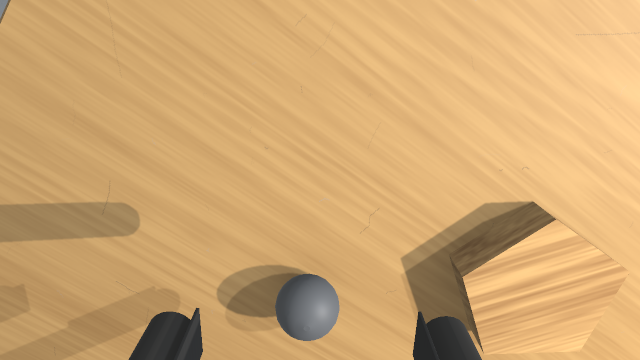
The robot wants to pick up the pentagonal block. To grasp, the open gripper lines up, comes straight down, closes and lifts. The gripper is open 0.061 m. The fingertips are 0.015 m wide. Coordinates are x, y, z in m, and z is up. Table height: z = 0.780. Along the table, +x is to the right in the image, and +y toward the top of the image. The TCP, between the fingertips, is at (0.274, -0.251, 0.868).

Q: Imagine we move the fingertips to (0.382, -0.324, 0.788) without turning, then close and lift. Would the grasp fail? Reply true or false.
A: false
